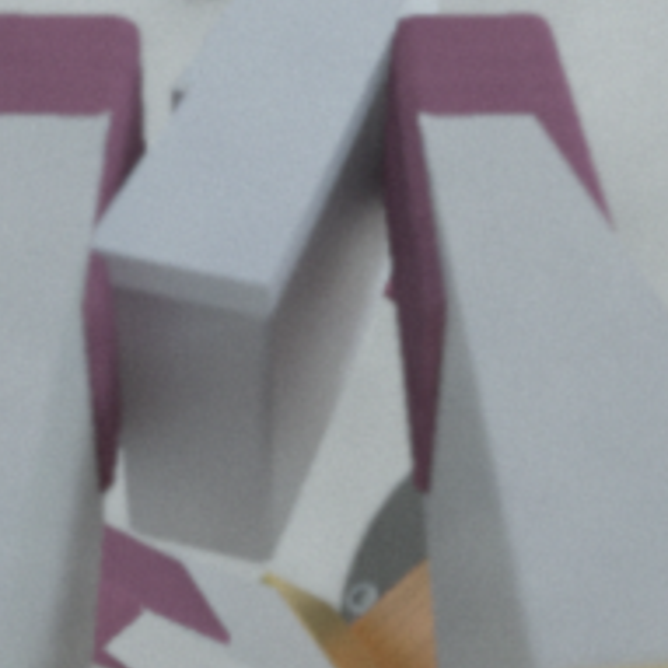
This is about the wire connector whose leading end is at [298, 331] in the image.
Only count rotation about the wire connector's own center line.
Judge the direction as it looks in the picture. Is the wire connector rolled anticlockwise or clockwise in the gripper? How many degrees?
Clockwise, 18°
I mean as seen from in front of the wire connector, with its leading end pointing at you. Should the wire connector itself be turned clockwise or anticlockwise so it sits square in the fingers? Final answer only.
Clockwise
